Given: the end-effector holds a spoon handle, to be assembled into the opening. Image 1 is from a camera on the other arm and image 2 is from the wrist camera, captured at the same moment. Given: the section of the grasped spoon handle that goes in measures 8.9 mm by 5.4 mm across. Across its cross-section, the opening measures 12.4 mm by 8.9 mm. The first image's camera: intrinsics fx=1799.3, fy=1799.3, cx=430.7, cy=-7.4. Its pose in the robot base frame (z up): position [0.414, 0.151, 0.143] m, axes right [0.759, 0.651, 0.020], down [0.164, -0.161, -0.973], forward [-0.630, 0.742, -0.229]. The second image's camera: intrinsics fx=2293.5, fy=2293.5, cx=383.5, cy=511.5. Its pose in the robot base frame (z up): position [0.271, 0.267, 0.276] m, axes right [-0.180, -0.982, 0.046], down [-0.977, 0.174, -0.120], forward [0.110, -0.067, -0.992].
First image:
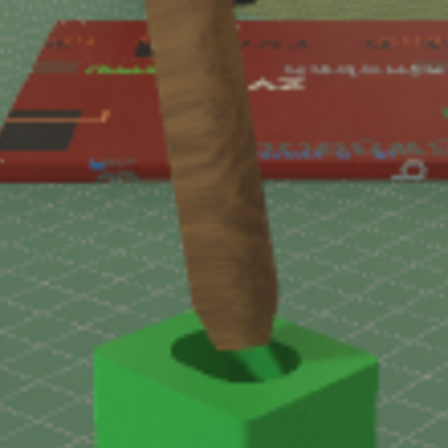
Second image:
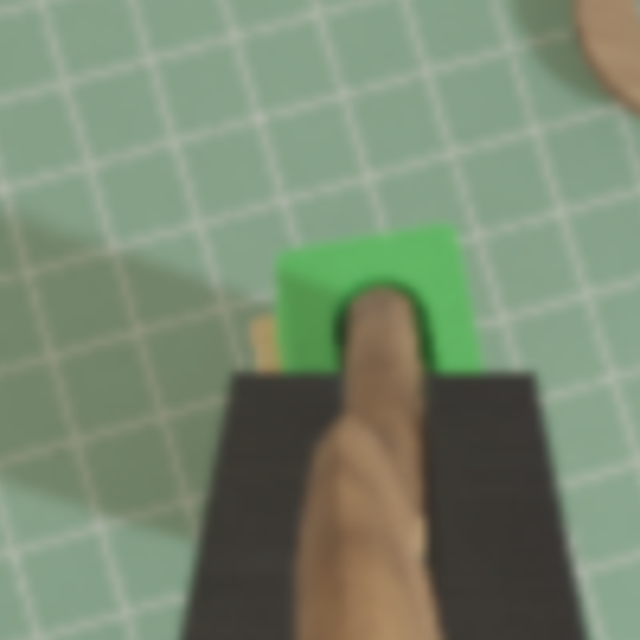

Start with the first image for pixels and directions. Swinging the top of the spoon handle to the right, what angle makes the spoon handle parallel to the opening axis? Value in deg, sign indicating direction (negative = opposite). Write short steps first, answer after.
Leading end at (243, 346)
20 mm back along its center line: (206, 117)
If it were straight, that would be at (242, 124)
The difference has a component of 36.1 px to the left
At about 11.78 px/mm, that's 36.1 / 11.78 = 3.1 mm
Its top leans asin(3.1 / 20) = 9° that way, so its leading end points to the right
Answer: 9
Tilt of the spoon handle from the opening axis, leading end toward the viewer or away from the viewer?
Toward
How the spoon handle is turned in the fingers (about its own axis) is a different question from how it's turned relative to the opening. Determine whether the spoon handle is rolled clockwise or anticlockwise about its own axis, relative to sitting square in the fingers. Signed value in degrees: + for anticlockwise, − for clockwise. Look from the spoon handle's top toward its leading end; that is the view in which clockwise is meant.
7
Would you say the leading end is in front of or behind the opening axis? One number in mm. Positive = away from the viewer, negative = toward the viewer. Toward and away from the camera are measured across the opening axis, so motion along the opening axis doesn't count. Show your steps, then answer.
Leading end at (243, 346), opening at (235, 354)
Gap along the axis ≈ 1.1 mm
Pushed straight in, it lands at (243, 358)
Its miss has a component of 3.7 px toward the viewer
Scale that way ≈ 4.9 px/mm
Offset = 3.7 / 4.9 = 0.8 mm
Answer: -0.8
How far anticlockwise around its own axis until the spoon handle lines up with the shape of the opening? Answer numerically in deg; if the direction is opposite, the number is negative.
3
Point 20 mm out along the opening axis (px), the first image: (234, 134)
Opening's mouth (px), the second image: (384, 345)
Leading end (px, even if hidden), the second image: (383, 331)
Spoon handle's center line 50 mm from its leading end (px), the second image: (383, 449)
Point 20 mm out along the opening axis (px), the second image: (396, 297)
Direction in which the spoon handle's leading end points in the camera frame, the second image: [0.00, -0.23, 0.97]
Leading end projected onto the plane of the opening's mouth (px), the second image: (383, 334)
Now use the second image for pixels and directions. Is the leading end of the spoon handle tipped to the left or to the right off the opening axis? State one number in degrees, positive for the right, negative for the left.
2
